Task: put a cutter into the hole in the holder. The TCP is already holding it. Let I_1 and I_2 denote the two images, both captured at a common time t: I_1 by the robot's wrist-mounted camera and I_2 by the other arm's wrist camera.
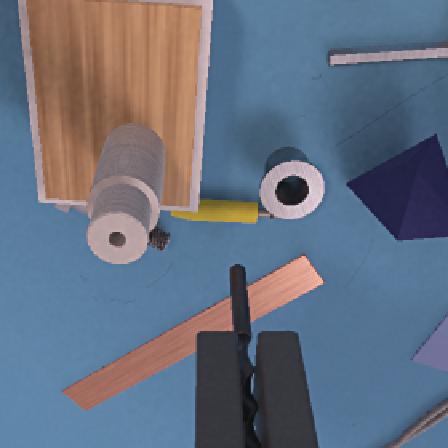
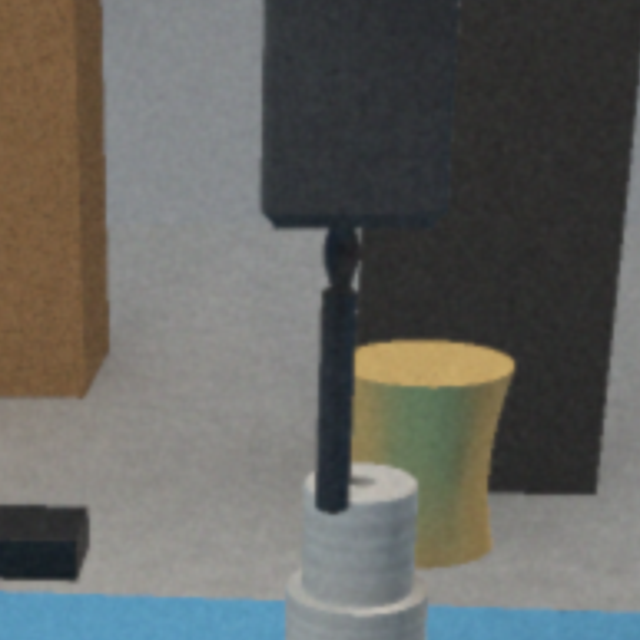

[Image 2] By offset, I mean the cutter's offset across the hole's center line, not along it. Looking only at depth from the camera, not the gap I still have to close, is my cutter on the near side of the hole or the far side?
It's on the near side.
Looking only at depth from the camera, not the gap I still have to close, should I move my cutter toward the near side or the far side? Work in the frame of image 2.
Toward the far side.
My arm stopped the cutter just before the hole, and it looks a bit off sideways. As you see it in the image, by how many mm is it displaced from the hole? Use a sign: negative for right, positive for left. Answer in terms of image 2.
+3.2 mm
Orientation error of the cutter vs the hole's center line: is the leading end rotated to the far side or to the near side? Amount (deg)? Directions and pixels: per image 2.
0 degrees
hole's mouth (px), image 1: (117, 239)
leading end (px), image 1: (237, 270)
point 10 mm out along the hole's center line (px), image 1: (112, 263)
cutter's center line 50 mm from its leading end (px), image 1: (250, 439)
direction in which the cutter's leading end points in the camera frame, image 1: [0.00, -0.62, 0.78]
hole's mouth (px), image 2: (361, 480)
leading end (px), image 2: (332, 509)
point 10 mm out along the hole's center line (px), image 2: (364, 403)
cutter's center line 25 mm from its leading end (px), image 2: (340, 282)
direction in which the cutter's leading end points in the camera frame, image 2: [0.03, 0.91, 0.41]
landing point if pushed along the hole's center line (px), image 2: (330, 562)
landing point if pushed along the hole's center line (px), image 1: (236, 255)
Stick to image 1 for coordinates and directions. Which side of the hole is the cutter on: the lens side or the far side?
the far side
